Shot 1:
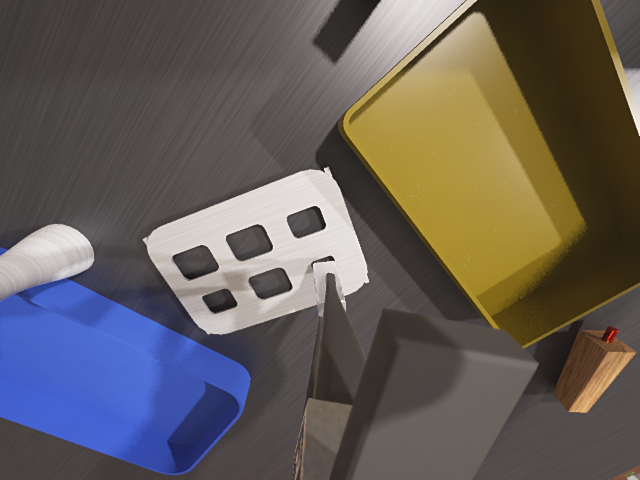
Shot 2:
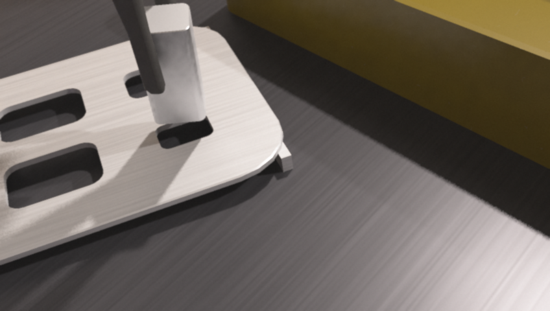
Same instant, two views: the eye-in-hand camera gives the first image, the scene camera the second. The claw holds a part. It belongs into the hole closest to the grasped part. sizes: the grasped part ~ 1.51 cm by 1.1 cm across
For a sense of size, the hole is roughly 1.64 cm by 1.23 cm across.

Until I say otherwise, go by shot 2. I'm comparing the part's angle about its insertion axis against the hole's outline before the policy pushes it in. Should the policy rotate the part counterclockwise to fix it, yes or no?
Yes.
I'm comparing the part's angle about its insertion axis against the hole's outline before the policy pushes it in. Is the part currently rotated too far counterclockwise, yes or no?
No.
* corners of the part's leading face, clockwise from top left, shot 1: [312, 263], [336, 260], [336, 273], [313, 276]
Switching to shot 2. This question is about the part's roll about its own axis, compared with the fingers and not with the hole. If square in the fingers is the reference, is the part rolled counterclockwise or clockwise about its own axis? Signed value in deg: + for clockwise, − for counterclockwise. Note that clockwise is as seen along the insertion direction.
-16
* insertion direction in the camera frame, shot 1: [-0.01, -0.38, 0.93]
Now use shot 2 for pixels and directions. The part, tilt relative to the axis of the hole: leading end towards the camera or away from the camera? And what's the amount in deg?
away, 12°
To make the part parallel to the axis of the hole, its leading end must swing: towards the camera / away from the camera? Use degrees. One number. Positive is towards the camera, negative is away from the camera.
12
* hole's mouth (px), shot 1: [324, 266]
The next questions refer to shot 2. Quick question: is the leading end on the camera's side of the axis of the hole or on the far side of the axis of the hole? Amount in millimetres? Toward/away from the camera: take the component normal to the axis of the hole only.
far side, 1.7 mm
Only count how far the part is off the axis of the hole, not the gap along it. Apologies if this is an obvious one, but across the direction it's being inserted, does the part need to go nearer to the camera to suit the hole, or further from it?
nearer
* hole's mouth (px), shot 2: [184, 130]
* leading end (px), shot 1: [324, 268]
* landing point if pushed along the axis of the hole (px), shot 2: [185, 127]
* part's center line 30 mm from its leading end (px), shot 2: [163, 31]
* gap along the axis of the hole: 6.7 mm
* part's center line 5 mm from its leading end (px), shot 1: [325, 273]
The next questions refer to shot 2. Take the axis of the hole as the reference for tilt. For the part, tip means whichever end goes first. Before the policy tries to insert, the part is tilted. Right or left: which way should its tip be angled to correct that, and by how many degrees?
Right, 2 degrees
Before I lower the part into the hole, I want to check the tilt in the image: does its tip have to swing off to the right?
Yes
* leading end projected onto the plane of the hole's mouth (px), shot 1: [324, 263]
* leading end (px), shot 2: [180, 109]
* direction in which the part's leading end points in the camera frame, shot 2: [0.05, 0.63, 0.78]
